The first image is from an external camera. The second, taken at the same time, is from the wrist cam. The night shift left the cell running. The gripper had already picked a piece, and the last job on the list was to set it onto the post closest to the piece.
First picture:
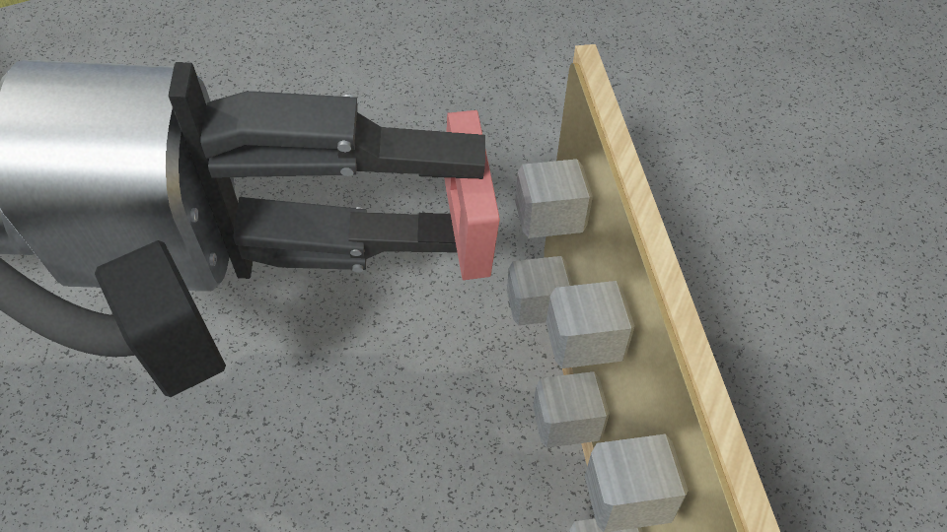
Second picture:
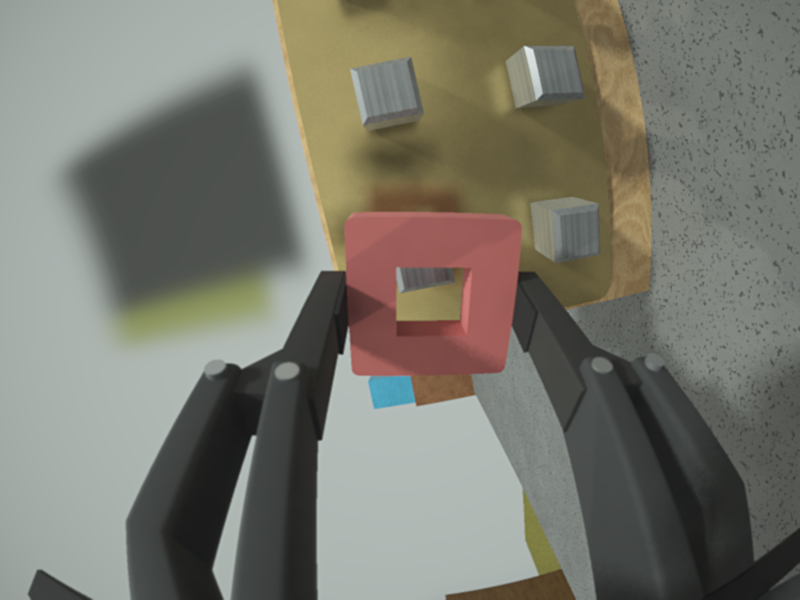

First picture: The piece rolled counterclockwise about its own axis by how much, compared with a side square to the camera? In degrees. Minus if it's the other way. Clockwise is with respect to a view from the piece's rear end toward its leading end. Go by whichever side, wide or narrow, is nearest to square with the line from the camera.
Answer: 30
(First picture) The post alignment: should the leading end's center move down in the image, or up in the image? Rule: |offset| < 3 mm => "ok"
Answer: down
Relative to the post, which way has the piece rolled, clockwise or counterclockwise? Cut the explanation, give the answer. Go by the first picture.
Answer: clockwise
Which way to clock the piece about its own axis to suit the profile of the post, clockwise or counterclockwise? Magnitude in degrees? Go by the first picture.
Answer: counterclockwise, 12°
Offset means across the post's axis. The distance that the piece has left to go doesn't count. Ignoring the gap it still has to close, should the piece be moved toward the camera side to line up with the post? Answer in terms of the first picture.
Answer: Yes
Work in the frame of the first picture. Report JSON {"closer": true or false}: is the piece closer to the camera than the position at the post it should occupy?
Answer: {"closer": false}
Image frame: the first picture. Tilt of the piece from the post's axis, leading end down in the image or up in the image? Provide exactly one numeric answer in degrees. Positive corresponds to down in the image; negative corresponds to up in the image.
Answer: -1
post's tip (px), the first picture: [520, 201]
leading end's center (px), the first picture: [484, 195]
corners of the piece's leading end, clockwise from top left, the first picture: [477, 107], [500, 218], [490, 278], [470, 176]
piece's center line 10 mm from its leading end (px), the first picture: [458, 198]
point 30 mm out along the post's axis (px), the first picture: [442, 209]
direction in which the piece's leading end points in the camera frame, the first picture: [0.99, -0.12, 0.12]
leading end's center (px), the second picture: [429, 289]
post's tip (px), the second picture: [422, 262]
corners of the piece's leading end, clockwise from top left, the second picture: [348, 212], [509, 214], [495, 355], [354, 357]
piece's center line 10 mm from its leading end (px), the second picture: [432, 301]
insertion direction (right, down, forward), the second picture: [-0.01, -0.37, 0.93]
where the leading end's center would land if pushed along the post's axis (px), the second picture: [425, 276]
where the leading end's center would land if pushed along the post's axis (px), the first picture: [517, 192]
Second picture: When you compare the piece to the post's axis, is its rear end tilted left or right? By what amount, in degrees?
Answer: right, 1°
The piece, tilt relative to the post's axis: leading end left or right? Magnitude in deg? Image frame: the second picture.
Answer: left, 1°
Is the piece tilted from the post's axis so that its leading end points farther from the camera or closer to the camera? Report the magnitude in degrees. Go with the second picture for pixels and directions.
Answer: farther, 1°
